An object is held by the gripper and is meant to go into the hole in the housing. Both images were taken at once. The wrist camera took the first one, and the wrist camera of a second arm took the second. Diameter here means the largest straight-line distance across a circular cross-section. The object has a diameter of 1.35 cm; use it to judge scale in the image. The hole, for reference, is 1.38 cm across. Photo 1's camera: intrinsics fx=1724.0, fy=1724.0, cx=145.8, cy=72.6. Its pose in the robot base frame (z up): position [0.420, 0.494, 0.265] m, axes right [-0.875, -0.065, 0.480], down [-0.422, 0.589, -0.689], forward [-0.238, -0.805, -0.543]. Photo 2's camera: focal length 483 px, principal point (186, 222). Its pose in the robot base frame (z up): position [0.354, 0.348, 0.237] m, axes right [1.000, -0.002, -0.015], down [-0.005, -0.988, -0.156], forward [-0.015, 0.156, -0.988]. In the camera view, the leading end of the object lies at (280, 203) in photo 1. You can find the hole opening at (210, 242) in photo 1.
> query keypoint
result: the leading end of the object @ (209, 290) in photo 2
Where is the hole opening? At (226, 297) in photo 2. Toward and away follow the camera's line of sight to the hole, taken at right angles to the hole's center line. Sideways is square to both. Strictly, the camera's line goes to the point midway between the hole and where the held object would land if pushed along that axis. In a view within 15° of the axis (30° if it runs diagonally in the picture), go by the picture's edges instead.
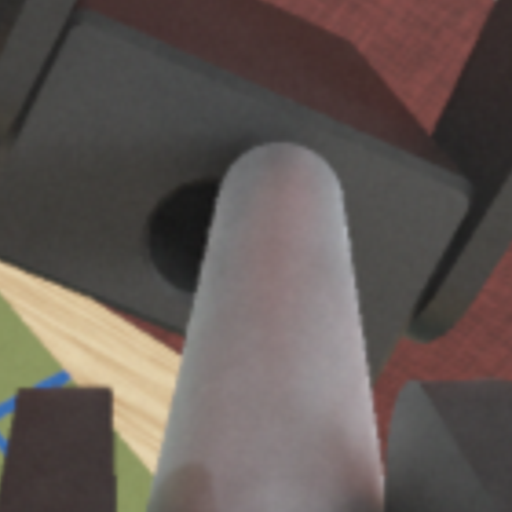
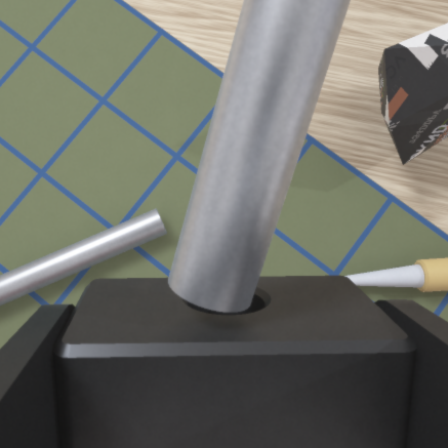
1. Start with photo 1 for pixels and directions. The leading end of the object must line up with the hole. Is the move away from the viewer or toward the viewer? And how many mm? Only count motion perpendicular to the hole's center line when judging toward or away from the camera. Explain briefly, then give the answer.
Photo 1: tip at (280, 203), hole at (210, 242)
Photo 2: tip at (209, 290), hole at (226, 297)
Let g be the gap along the axis, d the offset away from photo 1's camera, and s the offset to the right in photo 1
s ≈ 8.9 mm
In photo 1 it looks -1.1 mm out along the axis: 0.41 g + 0.91 d - 0.05 s = -1.1
In photo 2 it looks 1.0 mm out along the axis: 0.93 g + 0.21 d - 0.31 s = 1.0
Solving: g = 4.7 mm, d = -2.8 mm
So: 2.8 mm away

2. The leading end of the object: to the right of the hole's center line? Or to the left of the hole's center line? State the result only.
Right

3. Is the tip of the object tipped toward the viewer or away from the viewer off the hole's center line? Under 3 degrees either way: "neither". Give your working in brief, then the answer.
Tip at (280, 203)
50 mm back along its center line: (275, 321)
If it were straight, that would be at (397, 424)
The difference has a component of 132.9 px toward the viewer
At about 10.87 px/mm, that's 132.9 / 10.87 = 12.2 mm
Its rear end leans asin(12.2 / 50) = 14° that way, so its tip points away from the viewer
So: Away

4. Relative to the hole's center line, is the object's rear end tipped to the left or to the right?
Left
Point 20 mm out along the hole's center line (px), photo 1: (240, 318)
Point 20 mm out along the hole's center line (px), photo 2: (227, 185)
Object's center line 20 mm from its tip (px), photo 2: (245, 168)
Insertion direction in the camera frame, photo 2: [0.01, 0.97, 0.22]
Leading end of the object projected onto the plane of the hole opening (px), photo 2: (209, 317)
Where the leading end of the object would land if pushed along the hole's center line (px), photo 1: (272, 188)

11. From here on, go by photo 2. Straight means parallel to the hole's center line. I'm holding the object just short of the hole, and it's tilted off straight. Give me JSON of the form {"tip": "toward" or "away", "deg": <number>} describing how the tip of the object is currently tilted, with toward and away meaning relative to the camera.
{"tip": "away", "deg": 3}

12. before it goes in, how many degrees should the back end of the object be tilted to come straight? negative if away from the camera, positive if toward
-3°
